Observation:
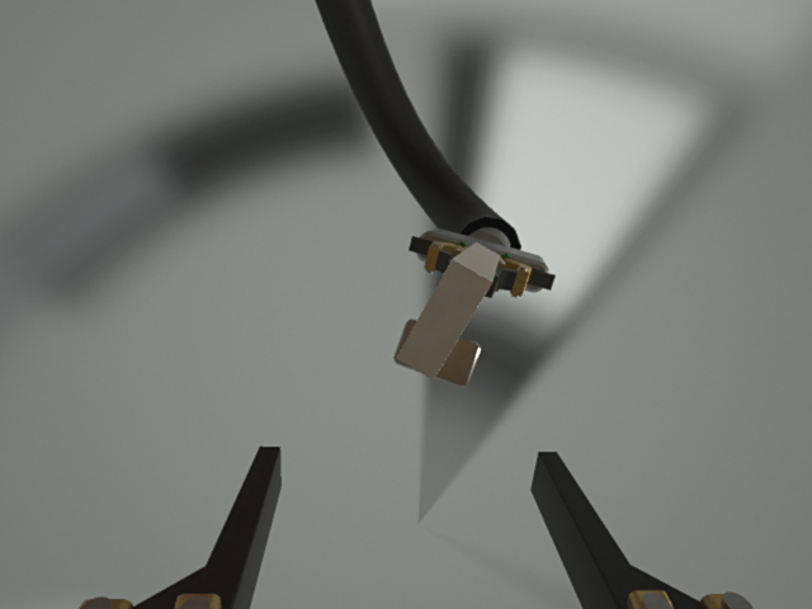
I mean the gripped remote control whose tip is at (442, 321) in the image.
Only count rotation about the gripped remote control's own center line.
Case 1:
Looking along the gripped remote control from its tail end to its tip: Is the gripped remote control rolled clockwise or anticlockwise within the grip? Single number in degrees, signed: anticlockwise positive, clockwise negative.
14

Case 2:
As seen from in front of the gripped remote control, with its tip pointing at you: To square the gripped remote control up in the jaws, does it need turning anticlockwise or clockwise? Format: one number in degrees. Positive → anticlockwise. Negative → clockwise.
14
